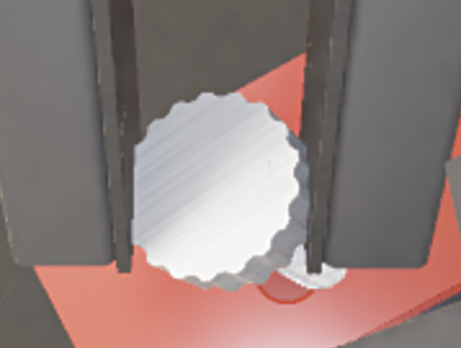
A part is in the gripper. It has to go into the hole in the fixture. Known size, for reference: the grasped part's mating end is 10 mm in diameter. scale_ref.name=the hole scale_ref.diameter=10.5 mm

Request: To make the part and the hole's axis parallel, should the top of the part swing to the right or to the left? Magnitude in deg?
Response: Right, 19 degrees

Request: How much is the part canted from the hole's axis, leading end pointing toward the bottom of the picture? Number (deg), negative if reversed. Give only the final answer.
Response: 3

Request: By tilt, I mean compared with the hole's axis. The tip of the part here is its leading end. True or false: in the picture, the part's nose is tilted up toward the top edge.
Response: False

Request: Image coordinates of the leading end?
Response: (320, 261)

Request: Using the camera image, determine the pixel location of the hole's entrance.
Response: (286, 271)

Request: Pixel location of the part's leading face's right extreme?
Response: (348, 258)

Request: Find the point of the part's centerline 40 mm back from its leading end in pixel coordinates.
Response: (228, 199)

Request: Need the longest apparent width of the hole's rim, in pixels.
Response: 58 px

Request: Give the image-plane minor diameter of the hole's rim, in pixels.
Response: 57 px

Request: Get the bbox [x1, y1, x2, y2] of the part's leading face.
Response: [293, 233, 348, 289]

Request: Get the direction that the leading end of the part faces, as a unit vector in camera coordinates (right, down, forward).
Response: [0.43, 0.16, 0.89]

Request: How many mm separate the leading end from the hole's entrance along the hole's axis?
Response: Hard to tell from nearly end-on: about 0 to 16 mm. A side view would help.

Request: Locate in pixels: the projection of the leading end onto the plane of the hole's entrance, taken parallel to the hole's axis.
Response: (318, 273)
